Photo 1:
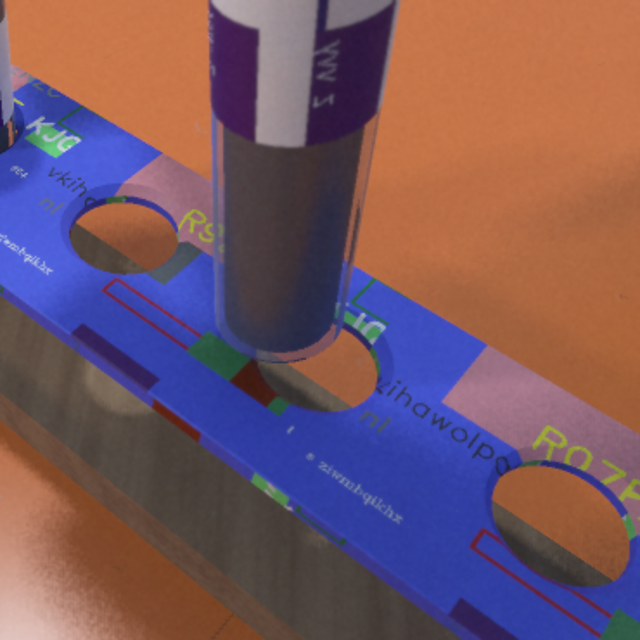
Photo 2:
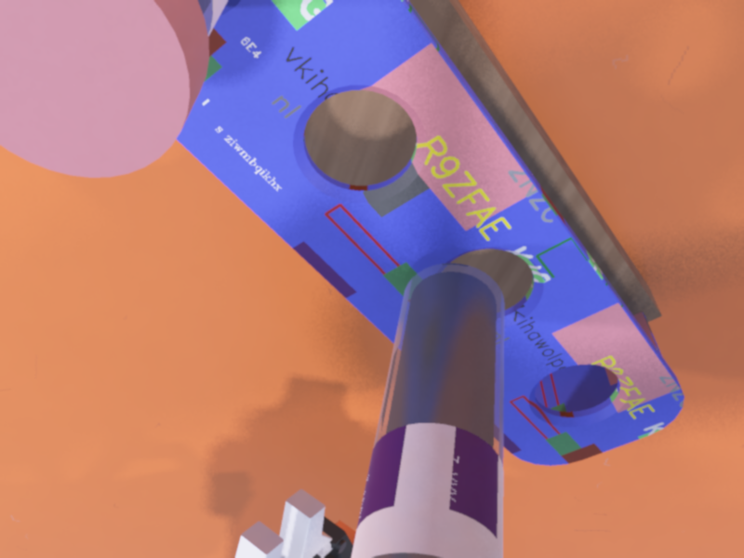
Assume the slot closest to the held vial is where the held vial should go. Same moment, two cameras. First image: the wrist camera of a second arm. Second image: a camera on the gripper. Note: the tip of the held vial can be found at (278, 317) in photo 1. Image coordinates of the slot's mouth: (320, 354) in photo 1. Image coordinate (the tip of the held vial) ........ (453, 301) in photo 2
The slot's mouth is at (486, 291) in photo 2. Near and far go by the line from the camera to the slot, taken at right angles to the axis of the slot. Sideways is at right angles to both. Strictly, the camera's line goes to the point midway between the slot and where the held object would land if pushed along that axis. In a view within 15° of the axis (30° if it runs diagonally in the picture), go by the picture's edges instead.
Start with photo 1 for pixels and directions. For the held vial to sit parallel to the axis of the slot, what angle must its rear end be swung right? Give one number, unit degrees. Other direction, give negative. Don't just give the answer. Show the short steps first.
Tip at (278, 317)
50 mm back along its center line: (296, 77)
If it were straight, that would be at (354, 82)
The difference has a component of 56.0 px left
At about 7.35 px/mm, that's 56.0 / 7.35 = 7.6 mm
Its rear end leans asin(7.6 / 50) = 9° that way, so its tip points right
Answer: 9
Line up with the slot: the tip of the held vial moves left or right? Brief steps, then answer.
Tip at (278, 317), slot at (320, 354)
Gap along the axis ≈ 8.1 mm
Pushed straight in, it lands at (269, 343)
Its miss has a component of 51.4 px left
Scale that way ≈ 5.21 px/mm
Offset = 51.4 / 5.21 = 9.9 mm
Answer: right
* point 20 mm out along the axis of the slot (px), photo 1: (349, 285)
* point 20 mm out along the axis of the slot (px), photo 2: (495, 351)
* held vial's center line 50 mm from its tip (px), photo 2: (435, 478)
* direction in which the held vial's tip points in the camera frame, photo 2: [0.16, -0.59, 0.79]
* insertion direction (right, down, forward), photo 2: [0.02, -0.65, 0.76]
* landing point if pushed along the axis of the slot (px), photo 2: (451, 278)
